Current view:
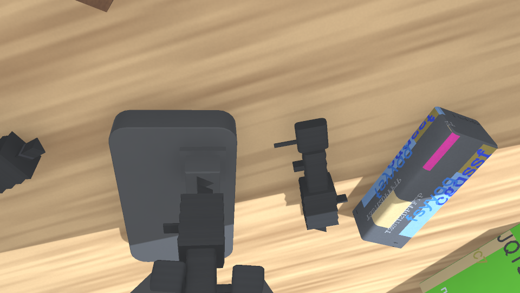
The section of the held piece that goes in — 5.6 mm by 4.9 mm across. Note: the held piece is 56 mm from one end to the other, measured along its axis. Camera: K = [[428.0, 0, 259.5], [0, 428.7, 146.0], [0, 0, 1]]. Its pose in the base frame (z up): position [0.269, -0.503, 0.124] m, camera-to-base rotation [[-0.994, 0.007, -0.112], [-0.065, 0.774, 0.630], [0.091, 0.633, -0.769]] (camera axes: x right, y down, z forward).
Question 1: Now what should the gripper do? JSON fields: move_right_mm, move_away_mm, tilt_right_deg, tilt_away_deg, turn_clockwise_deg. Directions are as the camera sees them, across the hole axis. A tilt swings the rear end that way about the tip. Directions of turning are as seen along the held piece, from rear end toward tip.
{"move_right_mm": 0.0, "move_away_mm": 0.0, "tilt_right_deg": 0, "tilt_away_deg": 0, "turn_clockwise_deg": 0}
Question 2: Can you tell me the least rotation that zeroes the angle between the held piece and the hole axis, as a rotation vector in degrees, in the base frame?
[0, 0, 0]
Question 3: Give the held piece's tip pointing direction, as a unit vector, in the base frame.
[0.00, 0.00, -1.00]
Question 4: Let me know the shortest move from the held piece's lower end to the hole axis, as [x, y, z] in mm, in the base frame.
[0.0, 0.0, 0.0]
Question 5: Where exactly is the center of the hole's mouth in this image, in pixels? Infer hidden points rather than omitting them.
[202, 183]
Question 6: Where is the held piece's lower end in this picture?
[202, 189]
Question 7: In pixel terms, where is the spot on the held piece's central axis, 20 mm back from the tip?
[201, 238]
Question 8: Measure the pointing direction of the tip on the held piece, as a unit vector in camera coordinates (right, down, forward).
[-0.09, -0.63, 0.77]
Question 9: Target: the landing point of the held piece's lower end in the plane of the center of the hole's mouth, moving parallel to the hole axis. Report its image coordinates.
[202, 183]
